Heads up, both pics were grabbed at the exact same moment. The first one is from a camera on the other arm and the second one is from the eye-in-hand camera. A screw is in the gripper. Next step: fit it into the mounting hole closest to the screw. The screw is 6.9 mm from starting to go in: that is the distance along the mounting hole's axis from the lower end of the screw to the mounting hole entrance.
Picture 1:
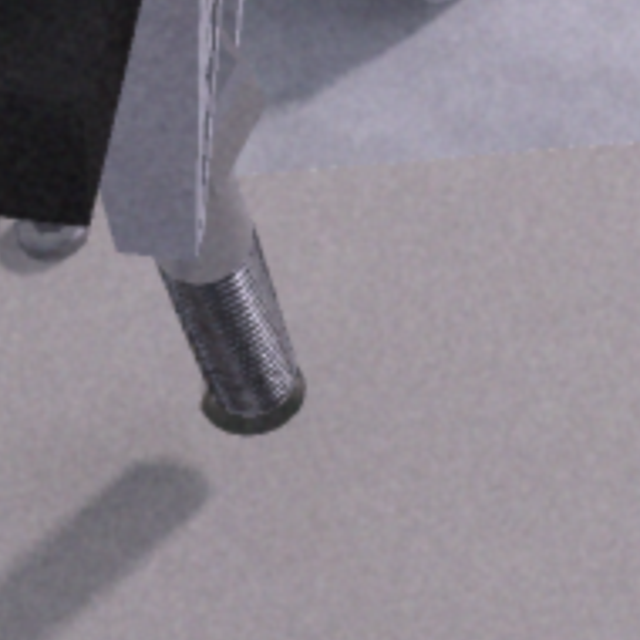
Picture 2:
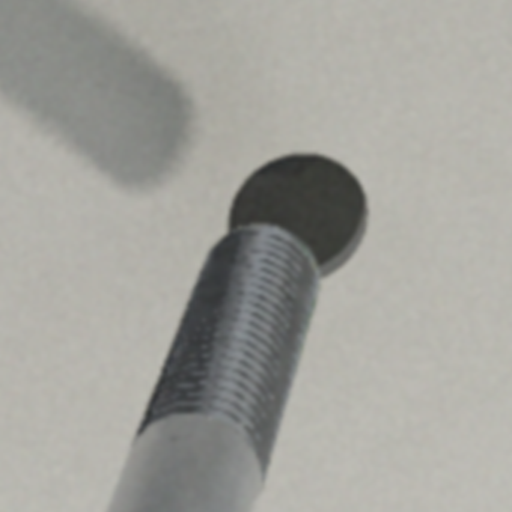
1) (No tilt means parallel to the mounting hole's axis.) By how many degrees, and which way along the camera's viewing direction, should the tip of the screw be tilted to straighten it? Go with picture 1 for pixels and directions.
13.6° toward the camera
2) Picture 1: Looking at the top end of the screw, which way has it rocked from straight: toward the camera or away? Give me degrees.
Toward the camera, 13.6°
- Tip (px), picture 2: [261, 279]
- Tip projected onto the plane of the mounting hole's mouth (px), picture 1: [259, 421]
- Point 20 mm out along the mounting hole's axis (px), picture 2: [338, 353]
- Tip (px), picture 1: [251, 374]
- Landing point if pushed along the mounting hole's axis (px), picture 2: [249, 235]
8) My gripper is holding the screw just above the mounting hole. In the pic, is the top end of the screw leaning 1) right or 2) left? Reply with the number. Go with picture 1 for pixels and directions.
2
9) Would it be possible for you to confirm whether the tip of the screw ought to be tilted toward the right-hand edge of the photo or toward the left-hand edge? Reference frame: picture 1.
It ought to be tilted toward the left-hand edge.
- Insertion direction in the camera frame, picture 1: [0.04, 0.66, 0.75]
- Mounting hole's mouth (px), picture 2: [298, 220]
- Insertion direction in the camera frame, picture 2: [0.00, -0.59, 0.81]
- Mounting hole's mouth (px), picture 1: [251, 391]
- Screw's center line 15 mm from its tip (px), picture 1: [226, 302]
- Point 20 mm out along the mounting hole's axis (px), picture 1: [227, 246]
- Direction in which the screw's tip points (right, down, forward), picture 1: [0.07, 0.45, 0.89]
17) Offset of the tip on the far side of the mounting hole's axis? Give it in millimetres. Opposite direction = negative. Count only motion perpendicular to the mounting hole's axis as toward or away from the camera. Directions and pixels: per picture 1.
-3.3
